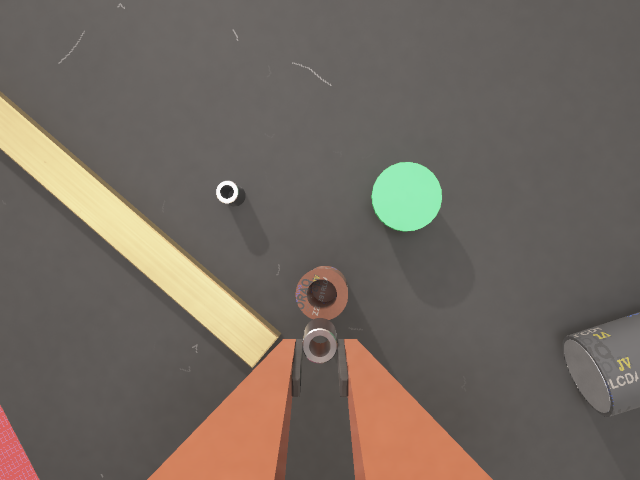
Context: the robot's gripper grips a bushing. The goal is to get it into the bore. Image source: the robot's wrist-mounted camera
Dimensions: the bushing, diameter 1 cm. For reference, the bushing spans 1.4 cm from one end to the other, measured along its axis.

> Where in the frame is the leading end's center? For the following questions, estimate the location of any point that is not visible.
(320, 333)
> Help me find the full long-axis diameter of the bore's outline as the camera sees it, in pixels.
30 px
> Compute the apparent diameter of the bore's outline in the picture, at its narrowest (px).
30 px
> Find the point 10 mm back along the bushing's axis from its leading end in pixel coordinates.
(320, 342)
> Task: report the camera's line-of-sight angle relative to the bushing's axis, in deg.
14.2 deg
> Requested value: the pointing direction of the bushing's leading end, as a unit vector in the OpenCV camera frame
[0.01, -0.05, 1.00]
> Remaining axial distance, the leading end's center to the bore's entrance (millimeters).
Unclear from nearly end-on: roughly 25 to 44 mm. A look from the side would help.
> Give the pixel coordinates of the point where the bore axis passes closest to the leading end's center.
(316, 305)
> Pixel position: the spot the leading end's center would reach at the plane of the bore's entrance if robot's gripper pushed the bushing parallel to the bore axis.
(325, 317)
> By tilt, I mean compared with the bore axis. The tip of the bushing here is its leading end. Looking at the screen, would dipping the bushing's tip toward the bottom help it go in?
Yes
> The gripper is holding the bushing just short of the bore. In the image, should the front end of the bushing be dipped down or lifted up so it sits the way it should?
down
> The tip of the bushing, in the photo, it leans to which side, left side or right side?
left
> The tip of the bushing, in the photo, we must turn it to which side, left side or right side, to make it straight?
right
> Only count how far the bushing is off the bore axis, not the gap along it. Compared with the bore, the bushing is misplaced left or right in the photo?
Right
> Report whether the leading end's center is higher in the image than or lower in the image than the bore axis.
lower
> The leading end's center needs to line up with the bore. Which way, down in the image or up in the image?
up
